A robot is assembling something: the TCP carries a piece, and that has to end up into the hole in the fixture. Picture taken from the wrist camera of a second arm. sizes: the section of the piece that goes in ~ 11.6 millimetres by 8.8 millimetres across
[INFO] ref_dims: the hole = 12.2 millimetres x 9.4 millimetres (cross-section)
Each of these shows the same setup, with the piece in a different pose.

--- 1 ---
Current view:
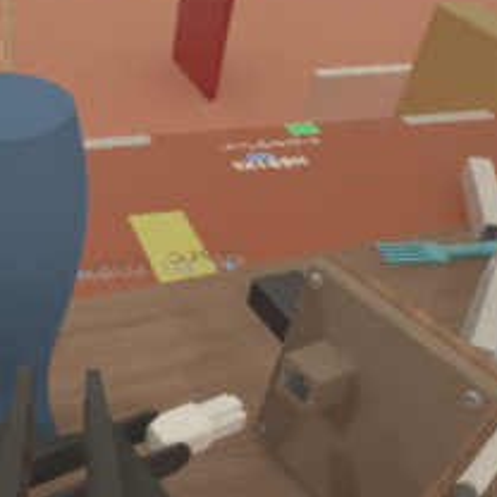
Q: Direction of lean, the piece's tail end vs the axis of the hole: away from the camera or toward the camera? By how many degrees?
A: 0°
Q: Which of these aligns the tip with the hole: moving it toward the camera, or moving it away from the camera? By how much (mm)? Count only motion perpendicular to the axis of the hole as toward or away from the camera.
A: 0 mm
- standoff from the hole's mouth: 28 mm

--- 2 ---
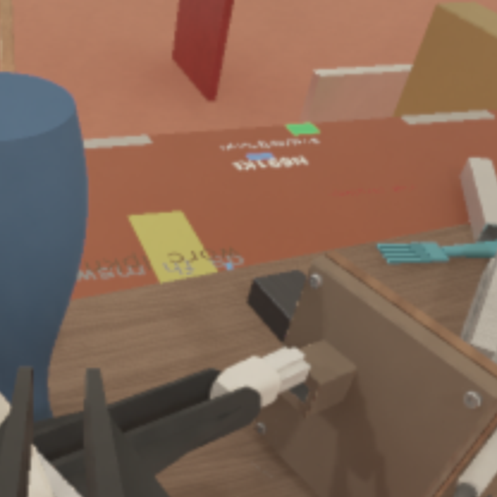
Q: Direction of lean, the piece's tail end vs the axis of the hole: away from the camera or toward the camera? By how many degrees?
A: toward, 3°
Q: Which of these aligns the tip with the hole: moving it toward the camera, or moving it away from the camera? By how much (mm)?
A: away, 10 mm
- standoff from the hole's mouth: 5 mm

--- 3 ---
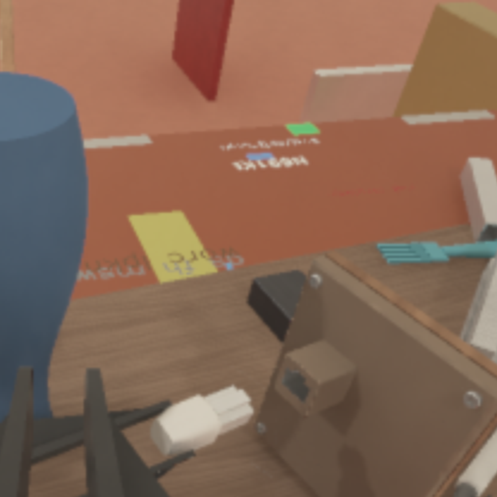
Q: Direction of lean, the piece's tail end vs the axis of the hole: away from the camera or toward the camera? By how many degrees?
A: toward, 2°
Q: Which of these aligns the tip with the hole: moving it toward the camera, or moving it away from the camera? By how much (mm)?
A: away, 6 mm
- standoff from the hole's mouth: 29 mm

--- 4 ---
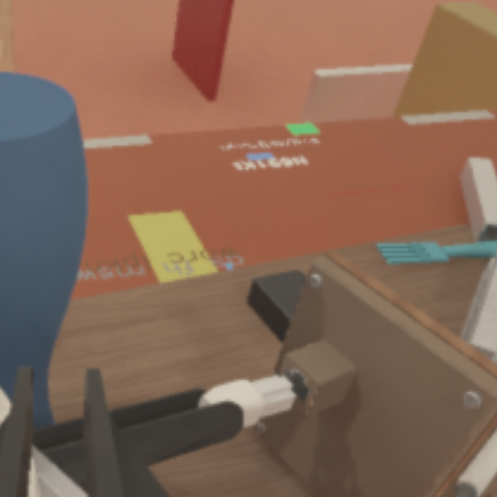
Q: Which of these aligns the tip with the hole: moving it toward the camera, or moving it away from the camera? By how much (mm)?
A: toward, 3 mm
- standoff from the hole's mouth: 3 mm

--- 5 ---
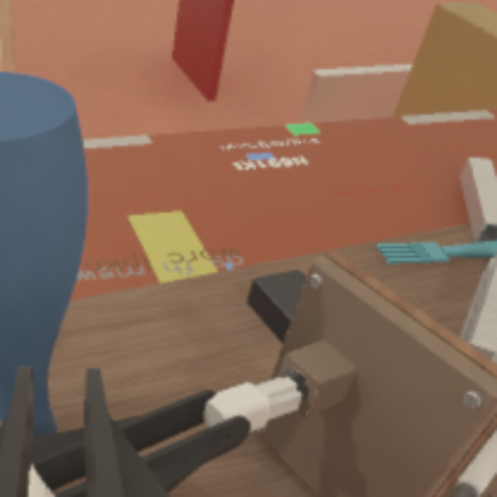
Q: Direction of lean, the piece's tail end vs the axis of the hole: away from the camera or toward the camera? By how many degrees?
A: toward, 1°
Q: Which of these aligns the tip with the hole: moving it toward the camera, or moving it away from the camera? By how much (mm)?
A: toward, 1 mm
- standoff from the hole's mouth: 3 mm

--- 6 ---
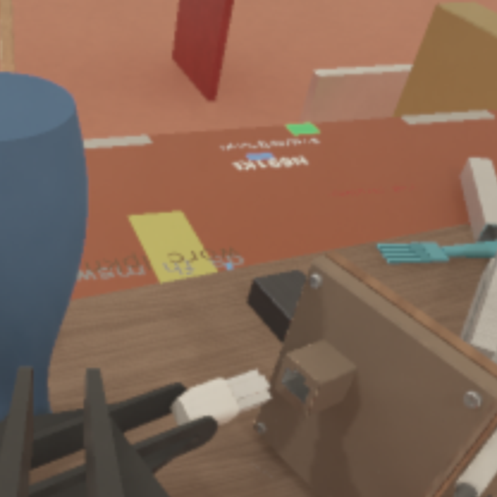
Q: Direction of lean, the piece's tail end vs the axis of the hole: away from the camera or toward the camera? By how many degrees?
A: away, 2°
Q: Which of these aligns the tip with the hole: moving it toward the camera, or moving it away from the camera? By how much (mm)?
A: toward, 2 mm
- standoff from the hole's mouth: 13 mm
